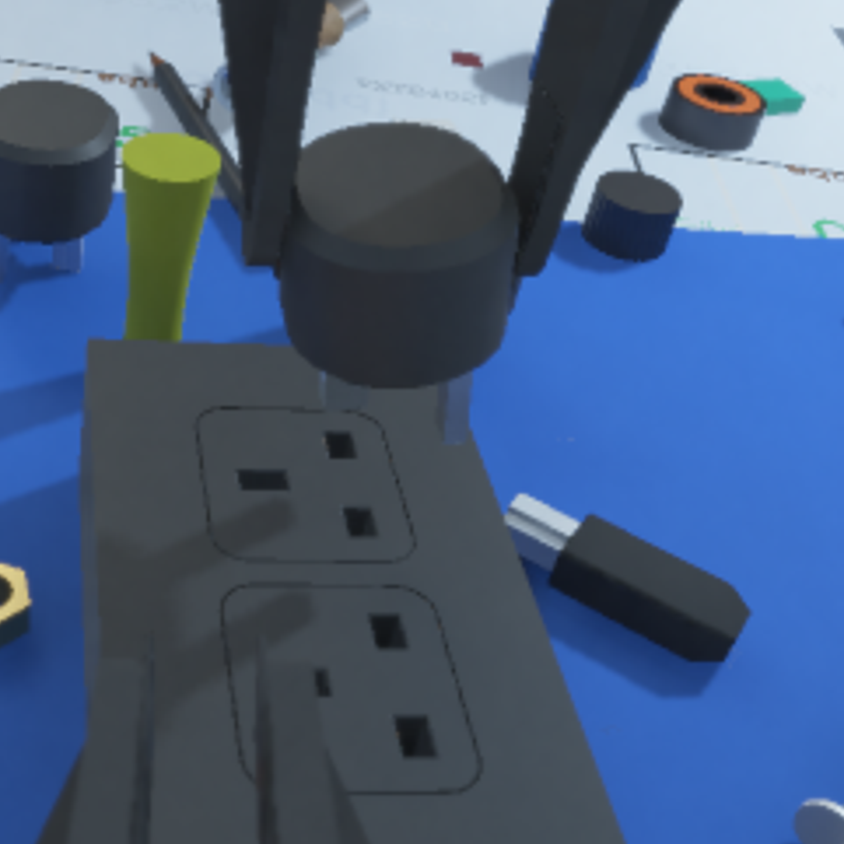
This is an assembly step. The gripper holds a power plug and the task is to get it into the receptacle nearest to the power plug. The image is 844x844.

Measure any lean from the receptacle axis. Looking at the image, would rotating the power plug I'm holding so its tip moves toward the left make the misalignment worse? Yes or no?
No

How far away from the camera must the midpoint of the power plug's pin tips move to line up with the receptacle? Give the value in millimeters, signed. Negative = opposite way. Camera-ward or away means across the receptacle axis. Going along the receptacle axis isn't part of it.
-3.3

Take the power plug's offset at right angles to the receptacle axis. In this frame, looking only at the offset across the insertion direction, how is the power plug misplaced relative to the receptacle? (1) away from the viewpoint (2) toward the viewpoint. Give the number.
1

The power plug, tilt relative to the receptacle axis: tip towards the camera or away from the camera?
Away
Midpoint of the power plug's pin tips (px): (385, 401)
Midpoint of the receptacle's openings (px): (301, 480)
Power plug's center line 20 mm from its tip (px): (389, 311)
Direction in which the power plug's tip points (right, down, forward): [0.06, 0.75, 0.66]
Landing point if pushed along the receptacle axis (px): (364, 483)
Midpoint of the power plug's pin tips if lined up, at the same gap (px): (318, 397)
